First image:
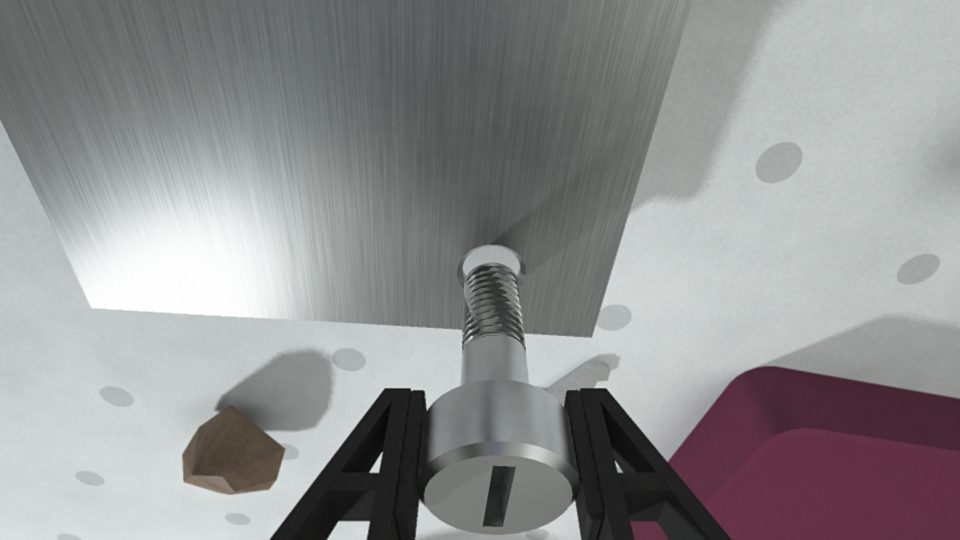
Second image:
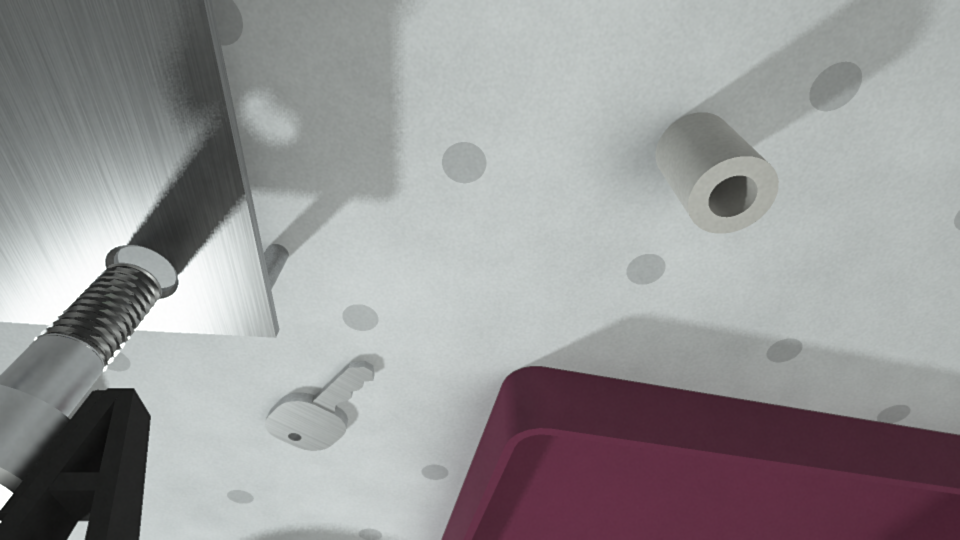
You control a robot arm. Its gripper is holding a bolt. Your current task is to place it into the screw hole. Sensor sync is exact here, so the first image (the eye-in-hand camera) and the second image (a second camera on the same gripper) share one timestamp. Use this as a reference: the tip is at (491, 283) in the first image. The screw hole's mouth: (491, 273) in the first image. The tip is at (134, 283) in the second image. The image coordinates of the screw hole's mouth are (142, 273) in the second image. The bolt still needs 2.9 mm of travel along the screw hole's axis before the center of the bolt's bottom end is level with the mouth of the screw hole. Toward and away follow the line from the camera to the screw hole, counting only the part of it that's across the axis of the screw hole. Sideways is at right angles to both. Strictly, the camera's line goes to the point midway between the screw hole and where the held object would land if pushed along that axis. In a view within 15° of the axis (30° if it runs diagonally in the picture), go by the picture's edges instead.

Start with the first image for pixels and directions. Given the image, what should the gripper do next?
It's lined up and straight, so slide it straight in.
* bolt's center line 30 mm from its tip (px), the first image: (495, 425)
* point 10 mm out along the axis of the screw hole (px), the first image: (492, 309)
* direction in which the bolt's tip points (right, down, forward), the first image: [0.00, -0.60, 0.80]
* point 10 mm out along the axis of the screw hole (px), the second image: (110, 309)
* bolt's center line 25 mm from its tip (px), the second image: (35, 395)
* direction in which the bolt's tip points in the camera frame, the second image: [0.00, -0.60, 0.80]
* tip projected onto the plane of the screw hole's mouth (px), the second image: (142, 273)
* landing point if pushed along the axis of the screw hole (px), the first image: (491, 273)
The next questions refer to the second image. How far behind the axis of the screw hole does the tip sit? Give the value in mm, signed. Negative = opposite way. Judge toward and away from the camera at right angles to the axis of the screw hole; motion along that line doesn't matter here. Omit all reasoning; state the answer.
0
